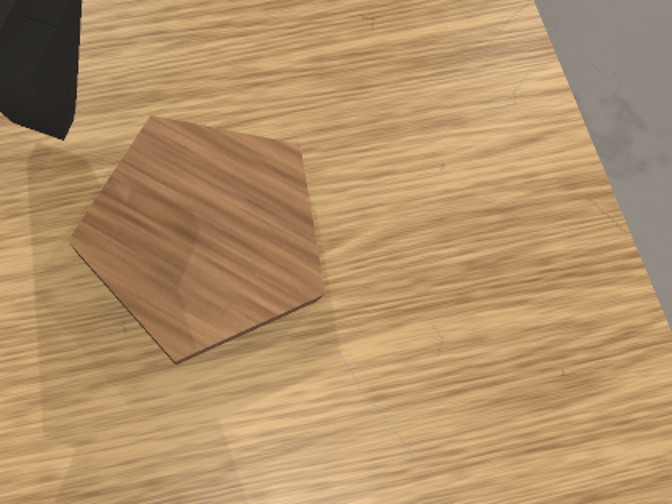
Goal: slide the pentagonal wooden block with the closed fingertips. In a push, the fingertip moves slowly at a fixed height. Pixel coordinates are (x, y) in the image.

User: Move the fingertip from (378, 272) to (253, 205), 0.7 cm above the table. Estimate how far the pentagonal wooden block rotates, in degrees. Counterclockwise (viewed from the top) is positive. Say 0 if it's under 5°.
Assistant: 18

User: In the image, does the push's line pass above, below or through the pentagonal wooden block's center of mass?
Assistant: Above it

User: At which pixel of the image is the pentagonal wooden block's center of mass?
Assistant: (203, 233)
